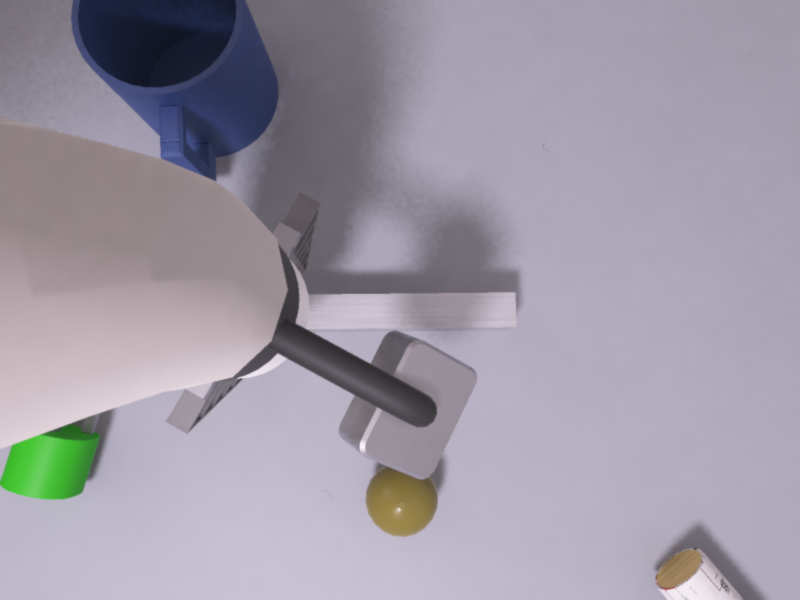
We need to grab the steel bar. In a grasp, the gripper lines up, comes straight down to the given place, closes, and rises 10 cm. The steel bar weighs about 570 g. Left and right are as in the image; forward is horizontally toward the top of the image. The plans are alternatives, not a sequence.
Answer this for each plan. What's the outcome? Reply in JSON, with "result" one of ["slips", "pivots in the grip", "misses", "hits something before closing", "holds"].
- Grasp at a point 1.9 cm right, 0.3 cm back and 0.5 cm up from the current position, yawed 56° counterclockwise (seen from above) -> {"result": "pivots in the grip"}
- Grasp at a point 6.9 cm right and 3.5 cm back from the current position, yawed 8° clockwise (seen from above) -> {"result": "hits something before closing"}
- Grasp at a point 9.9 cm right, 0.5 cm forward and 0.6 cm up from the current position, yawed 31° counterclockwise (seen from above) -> {"result": "holds"}
